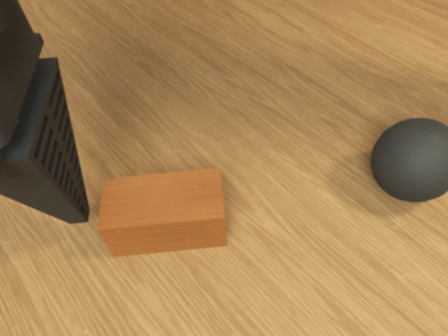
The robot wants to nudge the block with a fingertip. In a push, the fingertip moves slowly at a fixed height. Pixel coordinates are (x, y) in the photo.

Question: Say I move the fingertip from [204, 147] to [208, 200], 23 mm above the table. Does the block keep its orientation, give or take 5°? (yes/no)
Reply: no

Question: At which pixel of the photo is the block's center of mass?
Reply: [166, 213]
